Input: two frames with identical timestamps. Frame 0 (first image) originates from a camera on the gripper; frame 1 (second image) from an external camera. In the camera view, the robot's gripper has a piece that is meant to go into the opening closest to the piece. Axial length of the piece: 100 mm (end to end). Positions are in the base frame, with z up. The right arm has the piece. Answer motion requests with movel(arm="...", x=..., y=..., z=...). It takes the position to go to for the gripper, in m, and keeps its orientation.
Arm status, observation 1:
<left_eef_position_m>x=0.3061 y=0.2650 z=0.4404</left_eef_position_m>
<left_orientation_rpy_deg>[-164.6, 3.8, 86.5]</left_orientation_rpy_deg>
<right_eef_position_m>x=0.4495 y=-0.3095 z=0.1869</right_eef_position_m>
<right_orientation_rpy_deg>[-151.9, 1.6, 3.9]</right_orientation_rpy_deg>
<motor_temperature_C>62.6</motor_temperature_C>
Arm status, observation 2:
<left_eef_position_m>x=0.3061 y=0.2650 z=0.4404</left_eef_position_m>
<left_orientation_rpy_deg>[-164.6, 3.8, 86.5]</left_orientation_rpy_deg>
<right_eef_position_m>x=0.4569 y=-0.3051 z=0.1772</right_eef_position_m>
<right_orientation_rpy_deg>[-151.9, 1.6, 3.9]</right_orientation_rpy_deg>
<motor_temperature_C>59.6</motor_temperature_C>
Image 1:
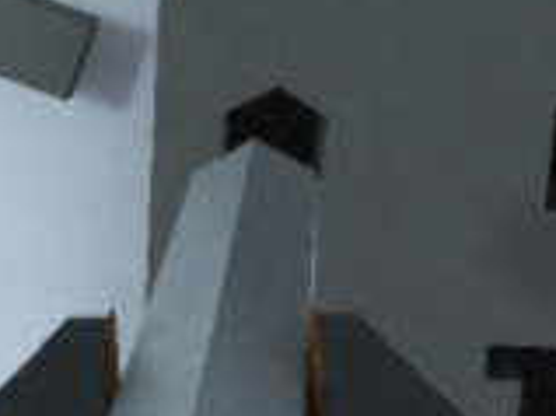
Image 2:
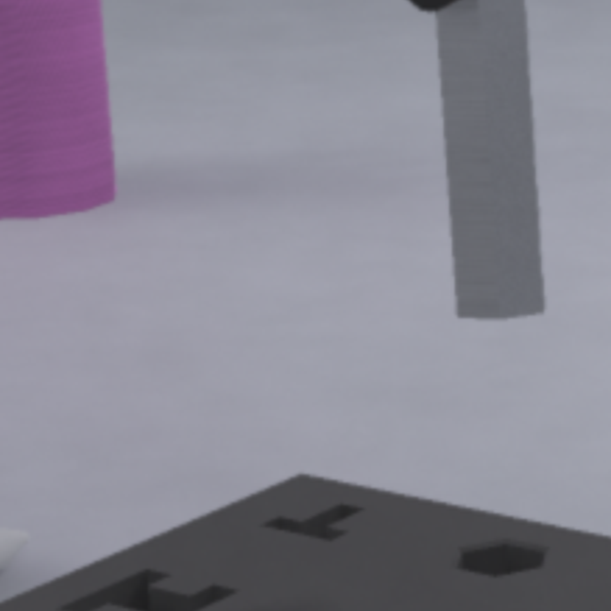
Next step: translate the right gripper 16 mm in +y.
movel(arm="right", x=0.4569, y=-0.2891, z=0.1772)
